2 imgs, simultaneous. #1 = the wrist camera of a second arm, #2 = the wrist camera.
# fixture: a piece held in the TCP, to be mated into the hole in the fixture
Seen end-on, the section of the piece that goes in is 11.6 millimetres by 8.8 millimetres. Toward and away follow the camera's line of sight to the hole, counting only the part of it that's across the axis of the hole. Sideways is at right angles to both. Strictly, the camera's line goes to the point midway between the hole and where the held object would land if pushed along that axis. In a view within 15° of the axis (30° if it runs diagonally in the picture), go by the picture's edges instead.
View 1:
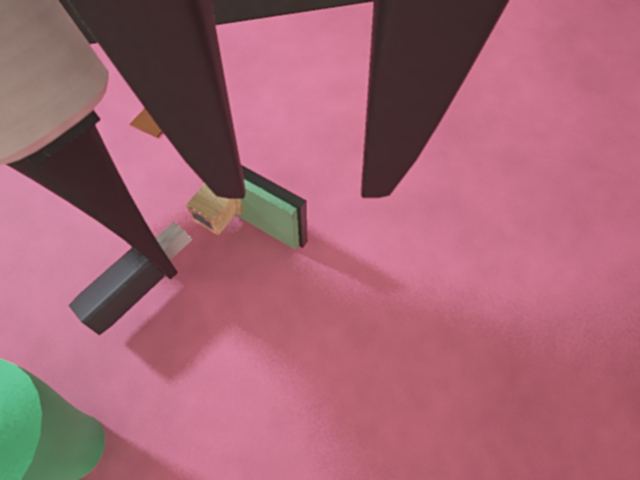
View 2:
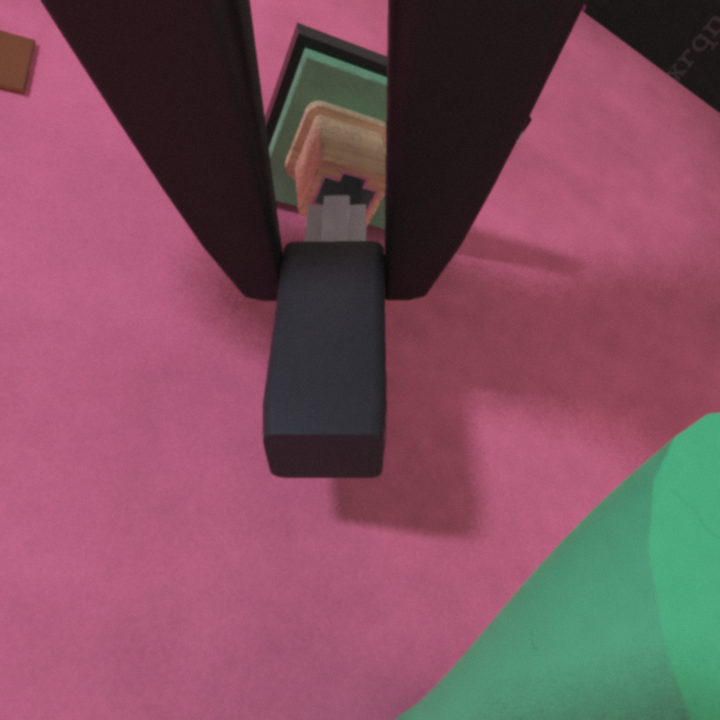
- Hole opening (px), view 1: (202, 220)
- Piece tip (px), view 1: (182, 230)
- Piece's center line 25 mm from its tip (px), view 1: (141, 268)
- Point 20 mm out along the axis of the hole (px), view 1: (175, 252)
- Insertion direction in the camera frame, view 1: [0.53, -0.76, 0.38]
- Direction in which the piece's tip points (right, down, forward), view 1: [0.64, -0.69, 0.33]
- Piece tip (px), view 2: (337, 217)
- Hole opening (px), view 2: (344, 197)
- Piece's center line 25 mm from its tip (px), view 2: (333, 304)
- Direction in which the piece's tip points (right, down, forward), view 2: [0.01, -0.77, 0.64]
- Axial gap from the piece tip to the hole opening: 9.9 mm
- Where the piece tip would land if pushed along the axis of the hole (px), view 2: (333, 186)
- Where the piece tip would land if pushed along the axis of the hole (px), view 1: (195, 215)
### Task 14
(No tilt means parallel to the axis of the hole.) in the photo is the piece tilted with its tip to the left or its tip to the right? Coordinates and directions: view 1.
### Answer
right
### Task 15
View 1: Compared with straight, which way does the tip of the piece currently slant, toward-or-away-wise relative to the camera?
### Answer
Toward the camera
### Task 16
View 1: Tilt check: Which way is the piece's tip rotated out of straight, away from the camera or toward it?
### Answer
The tip is rotated 4° toward the camera.
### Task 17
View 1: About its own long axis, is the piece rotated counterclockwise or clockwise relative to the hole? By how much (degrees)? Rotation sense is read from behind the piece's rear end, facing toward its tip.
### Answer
24° counterclockwise
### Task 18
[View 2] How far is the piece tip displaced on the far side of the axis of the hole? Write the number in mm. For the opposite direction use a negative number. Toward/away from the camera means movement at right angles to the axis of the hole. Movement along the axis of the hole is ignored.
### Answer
-3.2
